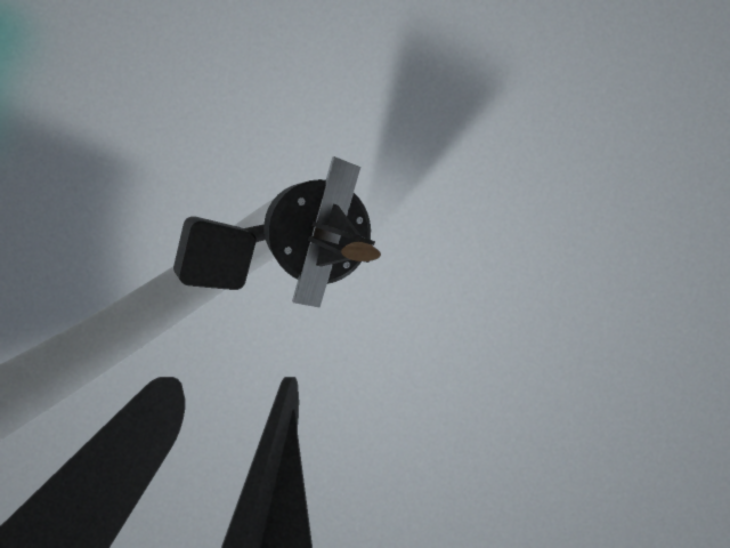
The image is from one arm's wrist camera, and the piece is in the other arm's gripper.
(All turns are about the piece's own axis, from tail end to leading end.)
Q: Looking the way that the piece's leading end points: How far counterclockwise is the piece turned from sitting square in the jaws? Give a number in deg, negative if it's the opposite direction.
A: -12
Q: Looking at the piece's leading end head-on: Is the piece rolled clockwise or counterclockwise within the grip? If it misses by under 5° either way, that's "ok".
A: Counterclockwise
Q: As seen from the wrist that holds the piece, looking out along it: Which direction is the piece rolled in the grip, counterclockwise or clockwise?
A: Clockwise
